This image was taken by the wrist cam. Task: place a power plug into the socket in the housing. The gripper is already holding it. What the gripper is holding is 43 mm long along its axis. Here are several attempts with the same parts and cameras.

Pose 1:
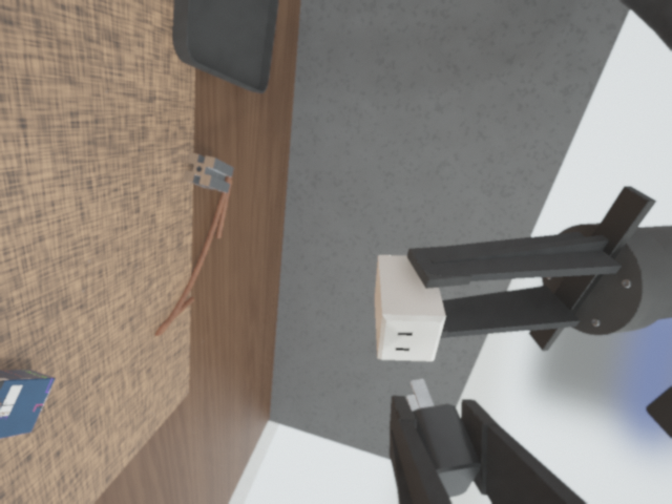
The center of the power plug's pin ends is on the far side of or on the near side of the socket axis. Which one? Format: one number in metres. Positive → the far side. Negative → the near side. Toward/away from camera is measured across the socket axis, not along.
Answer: 0.0082

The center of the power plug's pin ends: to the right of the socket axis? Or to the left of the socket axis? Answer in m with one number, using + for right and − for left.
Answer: 0.0025
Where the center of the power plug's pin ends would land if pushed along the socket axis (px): (409, 351)

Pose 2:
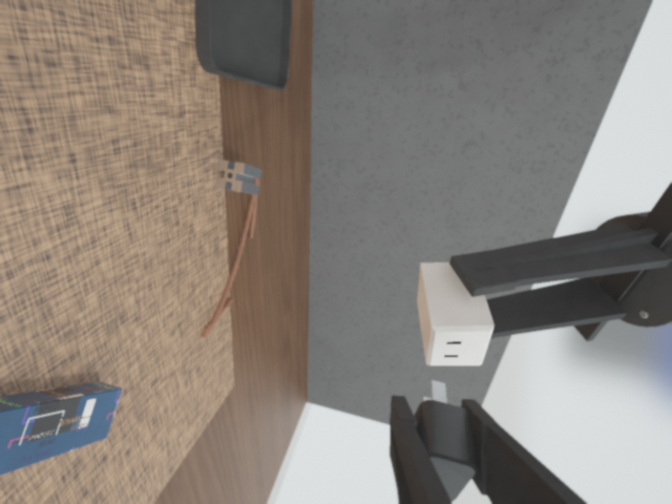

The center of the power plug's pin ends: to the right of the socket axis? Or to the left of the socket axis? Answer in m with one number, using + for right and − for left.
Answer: -0.0128
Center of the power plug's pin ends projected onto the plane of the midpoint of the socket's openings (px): (427, 349)

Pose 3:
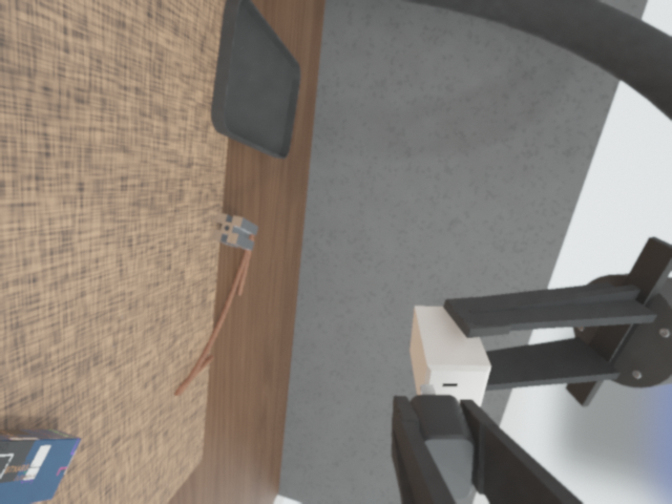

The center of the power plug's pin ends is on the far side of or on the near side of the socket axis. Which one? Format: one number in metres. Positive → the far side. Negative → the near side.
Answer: -0.0063

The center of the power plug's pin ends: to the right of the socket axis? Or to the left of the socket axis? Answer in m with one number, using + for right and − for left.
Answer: -0.0110
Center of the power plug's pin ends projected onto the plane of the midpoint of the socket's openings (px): (424, 388)

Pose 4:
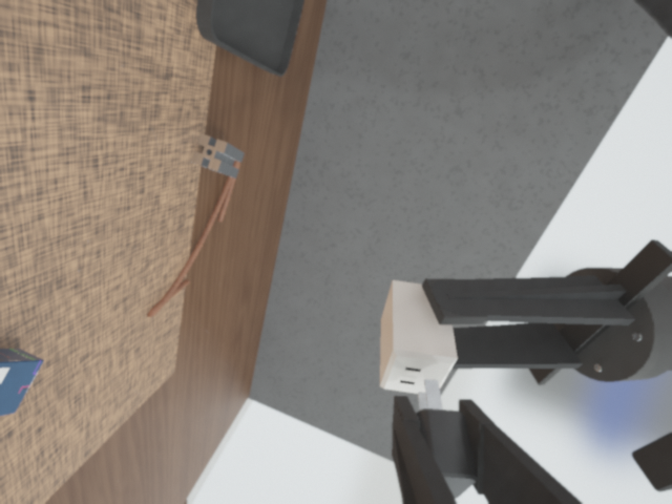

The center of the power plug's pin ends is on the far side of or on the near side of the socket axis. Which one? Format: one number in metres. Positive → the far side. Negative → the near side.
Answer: -0.0028

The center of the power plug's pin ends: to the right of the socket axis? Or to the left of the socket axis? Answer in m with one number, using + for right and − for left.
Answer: 0.0080
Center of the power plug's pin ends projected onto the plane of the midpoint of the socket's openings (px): (426, 373)

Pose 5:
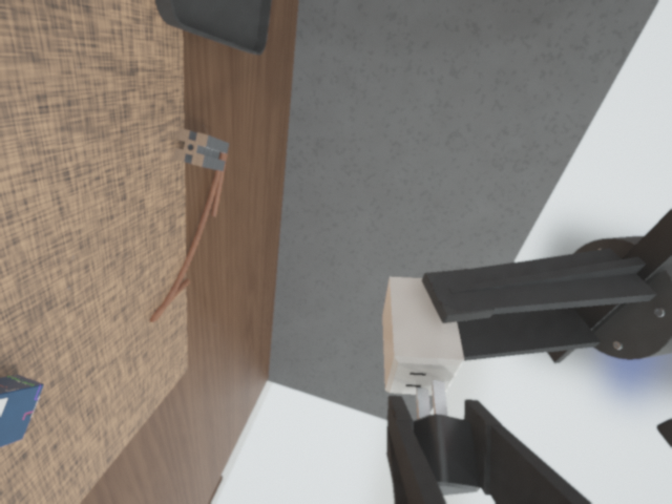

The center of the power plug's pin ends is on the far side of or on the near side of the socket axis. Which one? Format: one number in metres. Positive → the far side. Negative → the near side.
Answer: 0.0038

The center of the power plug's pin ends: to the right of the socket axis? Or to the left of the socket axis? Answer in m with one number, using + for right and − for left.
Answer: 0.0063
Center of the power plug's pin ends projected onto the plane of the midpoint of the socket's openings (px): (429, 383)

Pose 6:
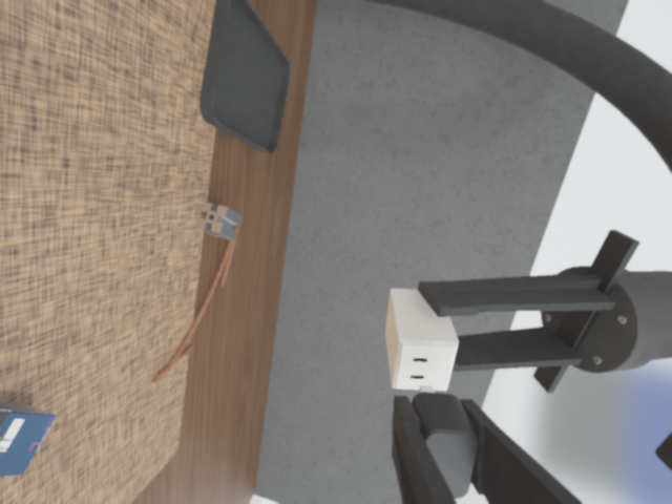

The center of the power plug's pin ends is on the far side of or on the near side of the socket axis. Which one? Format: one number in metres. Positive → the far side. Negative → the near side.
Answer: 0.0019

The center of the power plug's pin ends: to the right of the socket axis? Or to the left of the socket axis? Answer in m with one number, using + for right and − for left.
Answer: -0.0005
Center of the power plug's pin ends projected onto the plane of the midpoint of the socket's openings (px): (418, 371)

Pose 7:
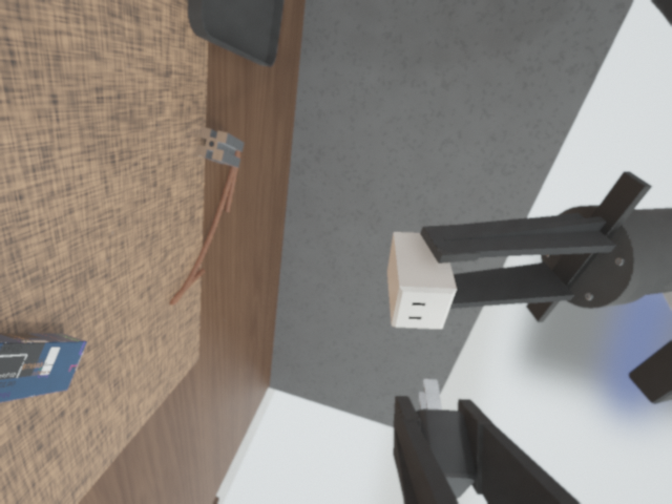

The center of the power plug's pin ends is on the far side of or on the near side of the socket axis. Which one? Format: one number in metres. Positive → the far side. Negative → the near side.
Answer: 0.0000

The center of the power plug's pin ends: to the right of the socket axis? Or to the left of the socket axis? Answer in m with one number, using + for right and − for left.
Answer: 0.0000
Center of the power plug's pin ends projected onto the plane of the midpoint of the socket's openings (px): (416, 311)

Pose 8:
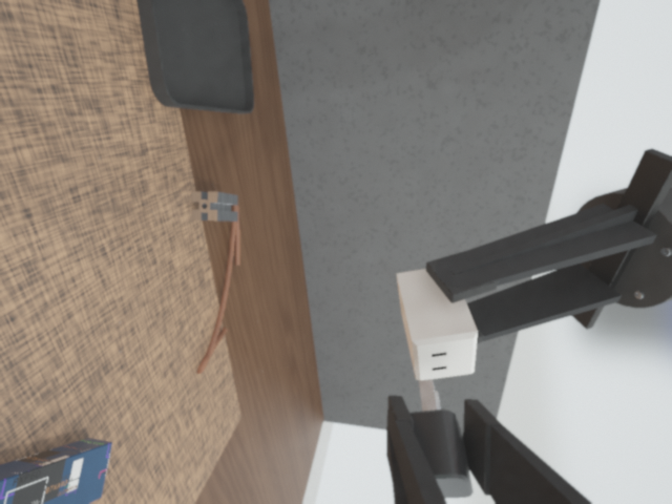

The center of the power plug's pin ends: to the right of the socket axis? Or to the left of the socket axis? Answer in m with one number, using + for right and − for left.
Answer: -0.0080
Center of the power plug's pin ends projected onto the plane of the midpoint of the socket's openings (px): (423, 364)
